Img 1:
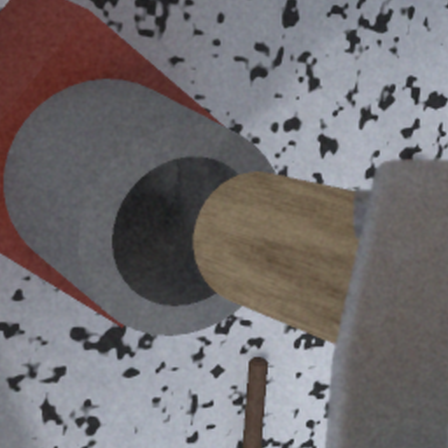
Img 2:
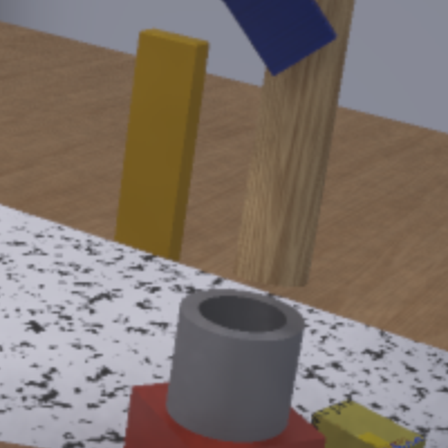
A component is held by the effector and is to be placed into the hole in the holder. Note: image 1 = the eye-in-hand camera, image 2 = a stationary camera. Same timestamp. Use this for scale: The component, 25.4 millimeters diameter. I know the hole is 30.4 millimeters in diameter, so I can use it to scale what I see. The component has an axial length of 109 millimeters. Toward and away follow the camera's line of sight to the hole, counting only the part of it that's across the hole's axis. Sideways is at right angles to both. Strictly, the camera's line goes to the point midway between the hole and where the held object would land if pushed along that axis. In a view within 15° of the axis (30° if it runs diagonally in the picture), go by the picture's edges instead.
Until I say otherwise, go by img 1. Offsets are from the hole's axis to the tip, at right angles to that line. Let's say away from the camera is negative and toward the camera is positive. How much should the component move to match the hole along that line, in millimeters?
+4.1 mm
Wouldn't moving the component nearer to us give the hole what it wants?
Yes
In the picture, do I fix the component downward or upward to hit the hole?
Fix it downward in the picture.
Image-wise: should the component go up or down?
Down
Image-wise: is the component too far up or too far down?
Too far up
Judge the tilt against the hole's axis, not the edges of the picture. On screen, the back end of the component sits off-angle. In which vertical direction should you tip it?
Down
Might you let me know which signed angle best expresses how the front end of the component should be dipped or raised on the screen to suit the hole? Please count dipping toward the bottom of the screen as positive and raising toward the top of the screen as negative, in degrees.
-6.7°
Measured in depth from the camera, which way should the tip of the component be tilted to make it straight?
Toward the camera
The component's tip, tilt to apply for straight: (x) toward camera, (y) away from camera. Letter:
x
